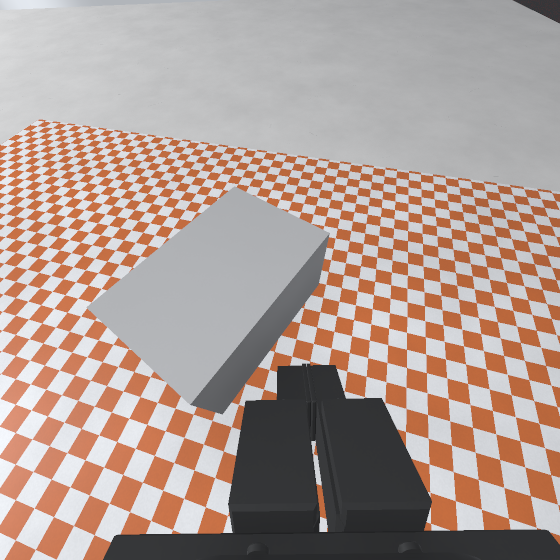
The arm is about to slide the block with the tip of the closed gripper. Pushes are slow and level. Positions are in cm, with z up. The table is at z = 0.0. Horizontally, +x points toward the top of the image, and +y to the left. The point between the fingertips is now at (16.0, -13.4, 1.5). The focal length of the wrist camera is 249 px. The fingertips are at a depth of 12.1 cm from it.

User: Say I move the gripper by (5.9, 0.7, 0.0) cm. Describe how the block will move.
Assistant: It slides, and turns counterclockwise by about 15° (seen from above).

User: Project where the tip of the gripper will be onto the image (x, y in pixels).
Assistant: (289, 278)

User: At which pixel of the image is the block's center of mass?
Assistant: (228, 293)

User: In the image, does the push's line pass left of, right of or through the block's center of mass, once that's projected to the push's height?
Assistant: Right of it
